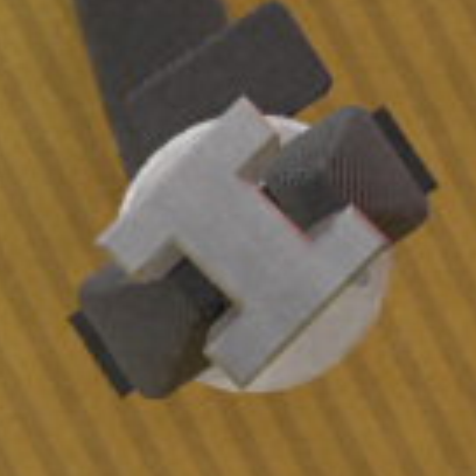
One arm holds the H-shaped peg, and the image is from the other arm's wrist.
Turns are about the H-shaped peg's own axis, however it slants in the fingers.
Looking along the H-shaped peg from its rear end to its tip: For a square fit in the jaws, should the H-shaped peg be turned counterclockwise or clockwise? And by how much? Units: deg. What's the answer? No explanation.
Counterclockwise, 11°
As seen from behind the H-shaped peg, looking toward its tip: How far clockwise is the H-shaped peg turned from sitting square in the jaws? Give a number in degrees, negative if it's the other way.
11
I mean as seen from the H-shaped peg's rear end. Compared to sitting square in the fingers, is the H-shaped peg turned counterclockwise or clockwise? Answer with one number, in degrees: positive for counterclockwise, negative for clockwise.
-11
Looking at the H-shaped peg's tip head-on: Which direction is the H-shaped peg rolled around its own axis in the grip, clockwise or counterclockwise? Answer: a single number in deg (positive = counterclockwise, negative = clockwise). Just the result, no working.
11
